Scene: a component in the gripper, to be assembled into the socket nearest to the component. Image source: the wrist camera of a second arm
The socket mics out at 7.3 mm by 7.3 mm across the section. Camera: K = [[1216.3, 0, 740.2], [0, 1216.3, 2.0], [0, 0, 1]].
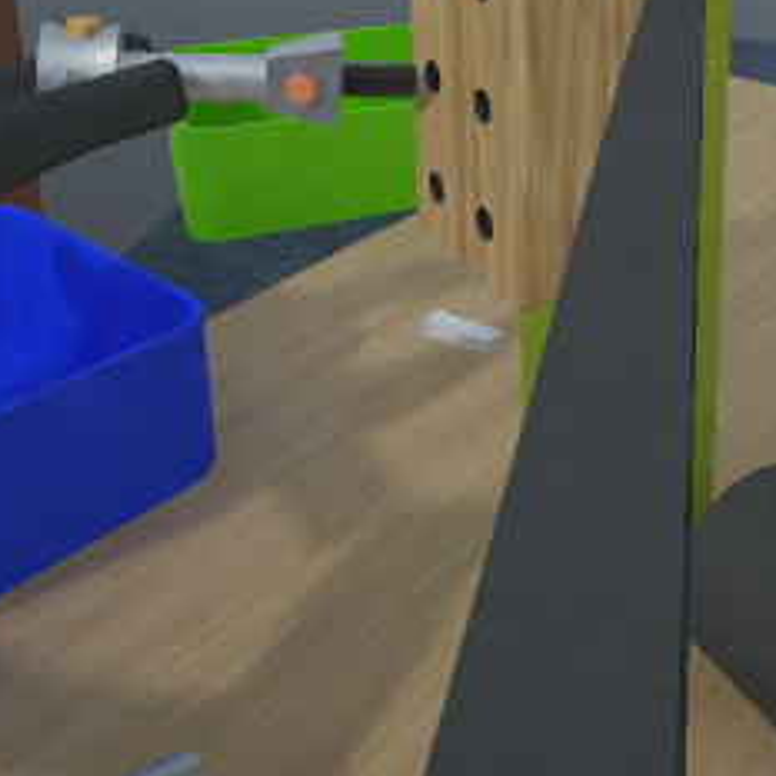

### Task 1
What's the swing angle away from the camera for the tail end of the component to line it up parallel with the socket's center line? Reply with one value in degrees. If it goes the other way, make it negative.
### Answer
-16
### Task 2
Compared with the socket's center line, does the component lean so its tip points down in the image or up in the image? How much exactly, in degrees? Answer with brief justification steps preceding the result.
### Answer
Tip at (414, 80)
50 mm back along its center line: (159, 76)
If it were straight, that would be at (169, 127)
The difference has a component of 52.9 px up in the image
At about 5.09 px/mm, that's 52.9 / 5.09 = 10.4 mm
Its tail end leans asin(10.4 / 50) = 12° that way, so its tip points down in the image
Answer: Down, 12 degrees
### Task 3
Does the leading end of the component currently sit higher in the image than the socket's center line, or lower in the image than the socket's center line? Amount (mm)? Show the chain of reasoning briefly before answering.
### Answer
Tip at (414, 80), socket at (432, 76)
Gap along the axis ≈ 4.2 mm
Pushed straight in, it lands at (433, 76)
Its miss has a component of 0.2 px down in the image
Scale that way ≈ 4.57 px/mm
Offset = 0.2 / 4.57 = 0.0 mm
Answer: 0.0 mm
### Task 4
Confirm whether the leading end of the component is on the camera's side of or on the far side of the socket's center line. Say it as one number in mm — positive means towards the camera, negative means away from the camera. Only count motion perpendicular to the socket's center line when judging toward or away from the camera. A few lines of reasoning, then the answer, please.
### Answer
Tip at (414, 80), socket at (432, 76)
Gap along the axis ≈ 4.2 mm
Pushed straight in, it lands at (433, 76)
Its miss has a component of 0.1 px towards the camera
Scale that way ≈ 1.91 px/mm
Offset = 0.1 / 1.91 = 0.1 mm
Answer: +0.1
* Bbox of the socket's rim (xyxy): [425, 59, 440, 93]
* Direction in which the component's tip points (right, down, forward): [0.93, 0.04, 0.37]
